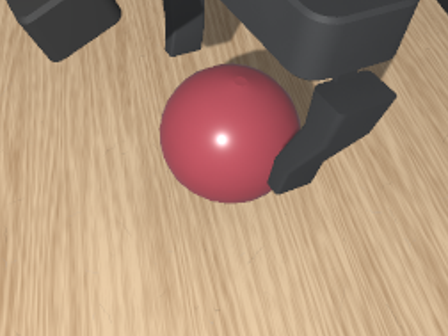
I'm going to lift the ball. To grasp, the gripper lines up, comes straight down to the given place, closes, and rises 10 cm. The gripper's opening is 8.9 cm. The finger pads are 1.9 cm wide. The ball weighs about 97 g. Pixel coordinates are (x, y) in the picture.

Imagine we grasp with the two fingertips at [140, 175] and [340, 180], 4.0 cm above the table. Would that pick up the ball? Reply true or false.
false
